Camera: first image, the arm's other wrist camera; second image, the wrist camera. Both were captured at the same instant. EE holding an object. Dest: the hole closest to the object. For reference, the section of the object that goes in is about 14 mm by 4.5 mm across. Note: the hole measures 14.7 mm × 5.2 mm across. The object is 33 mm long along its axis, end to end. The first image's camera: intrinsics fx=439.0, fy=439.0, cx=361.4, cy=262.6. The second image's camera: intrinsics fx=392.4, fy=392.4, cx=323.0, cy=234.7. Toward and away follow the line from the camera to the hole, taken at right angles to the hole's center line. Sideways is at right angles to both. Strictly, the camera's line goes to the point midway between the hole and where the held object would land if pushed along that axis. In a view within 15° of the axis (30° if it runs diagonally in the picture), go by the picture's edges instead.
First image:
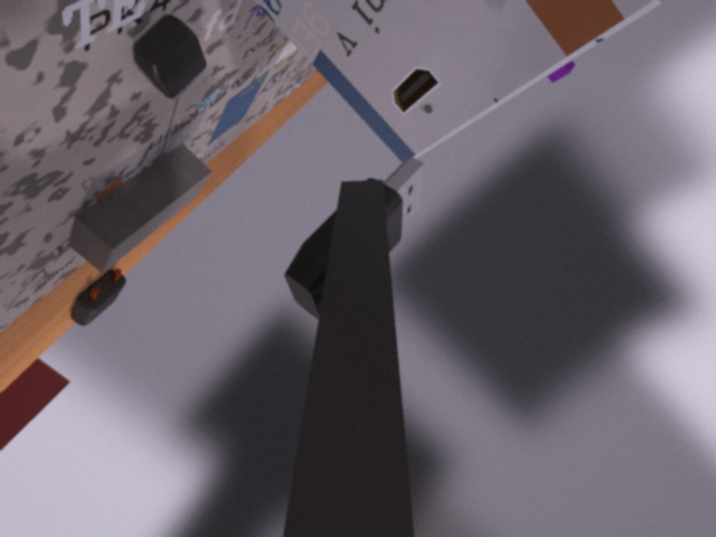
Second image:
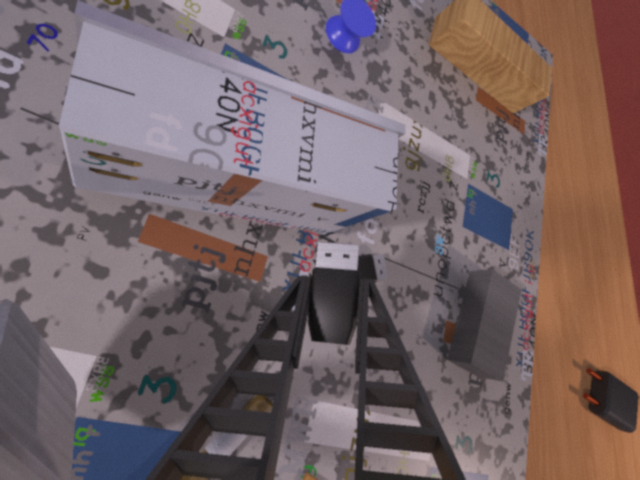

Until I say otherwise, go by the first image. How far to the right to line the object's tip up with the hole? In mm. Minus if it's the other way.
-12.9
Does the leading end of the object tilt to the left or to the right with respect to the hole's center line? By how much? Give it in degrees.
right, 3 deg
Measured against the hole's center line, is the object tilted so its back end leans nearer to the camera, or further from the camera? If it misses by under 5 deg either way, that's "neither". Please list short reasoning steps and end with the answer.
Leading end at (413, 181)
30 mm back along its center line: (315, 285)
If it were straight, that would be at (320, 290)
The difference has a component of 0.1 px nearer to the camera
At about 1.44 px/mm, that's 0.1 / 1.44 = 0.1 mm
Its back end leans asin(0.1 / 30) = 0° that way
Final answer: neither
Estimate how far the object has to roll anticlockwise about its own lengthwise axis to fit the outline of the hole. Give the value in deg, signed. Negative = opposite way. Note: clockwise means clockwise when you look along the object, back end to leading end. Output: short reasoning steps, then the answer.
Across its leading end, its midline runs from (404, 176) to (422, 186)
Matched to the hole, that would run from (406, 173) to (420, 189)
So it's rolled about 35° anticlockwise
Final answer: -35
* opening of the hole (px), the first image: (412, 89)
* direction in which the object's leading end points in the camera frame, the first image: [0.63, -0.69, 0.36]
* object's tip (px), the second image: (338, 244)
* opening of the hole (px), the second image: (328, 207)
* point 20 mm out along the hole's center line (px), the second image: (324, 258)
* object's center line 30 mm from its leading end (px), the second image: (331, 332)
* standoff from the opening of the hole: 16.7 mm
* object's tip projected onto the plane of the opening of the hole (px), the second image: (341, 198)
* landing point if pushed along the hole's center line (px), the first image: (455, 131)
